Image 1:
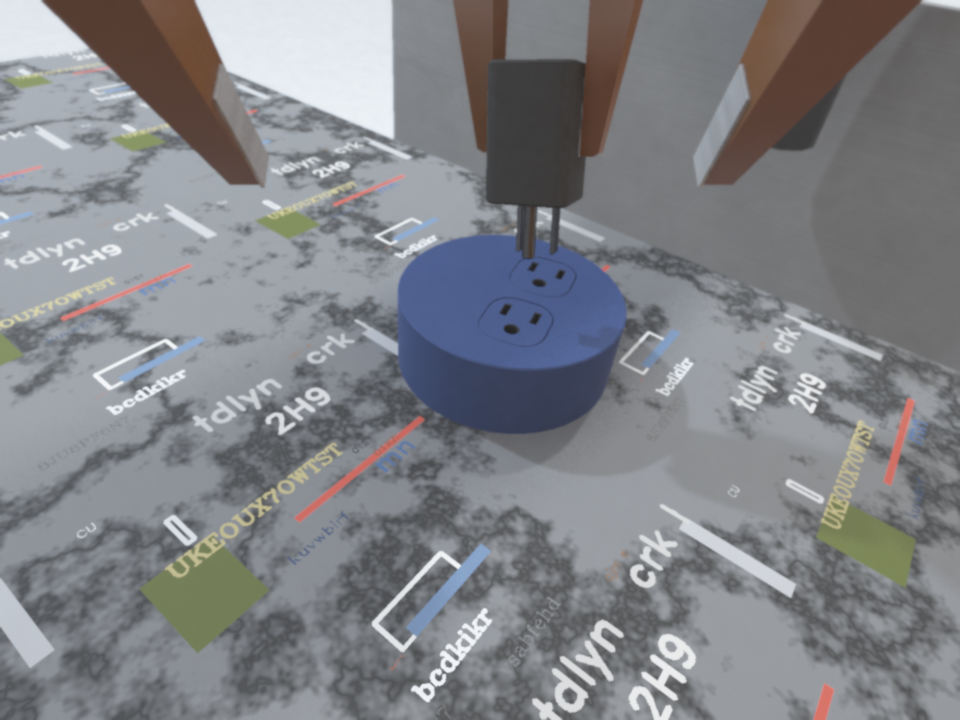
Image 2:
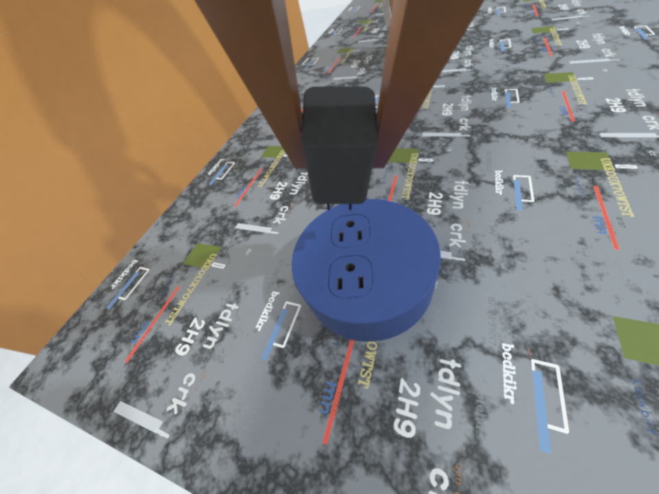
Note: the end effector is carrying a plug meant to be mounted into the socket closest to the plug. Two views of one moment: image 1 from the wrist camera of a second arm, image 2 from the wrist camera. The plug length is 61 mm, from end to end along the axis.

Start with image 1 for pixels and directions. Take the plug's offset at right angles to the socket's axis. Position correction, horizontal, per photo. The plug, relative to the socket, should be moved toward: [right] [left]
Left
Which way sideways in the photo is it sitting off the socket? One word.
right
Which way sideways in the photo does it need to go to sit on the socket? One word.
left
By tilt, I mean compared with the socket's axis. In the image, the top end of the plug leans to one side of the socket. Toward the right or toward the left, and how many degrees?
Toward the left, 6°
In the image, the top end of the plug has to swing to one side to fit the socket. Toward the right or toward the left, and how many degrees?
Toward the right, 6°
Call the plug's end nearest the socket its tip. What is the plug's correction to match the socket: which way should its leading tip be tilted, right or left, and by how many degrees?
Left, 6 degrees
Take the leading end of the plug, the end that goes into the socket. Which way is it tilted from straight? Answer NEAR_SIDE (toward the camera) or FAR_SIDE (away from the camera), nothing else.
NEAR_SIDE
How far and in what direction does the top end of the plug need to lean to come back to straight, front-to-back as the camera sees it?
18° toward the camera
